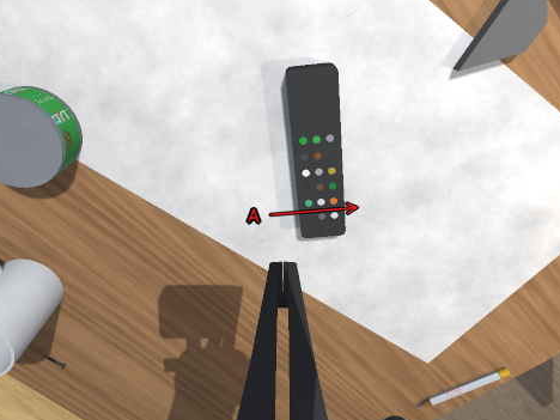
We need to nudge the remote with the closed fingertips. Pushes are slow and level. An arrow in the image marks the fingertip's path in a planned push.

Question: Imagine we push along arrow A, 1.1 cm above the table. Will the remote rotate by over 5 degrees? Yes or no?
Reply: Yes
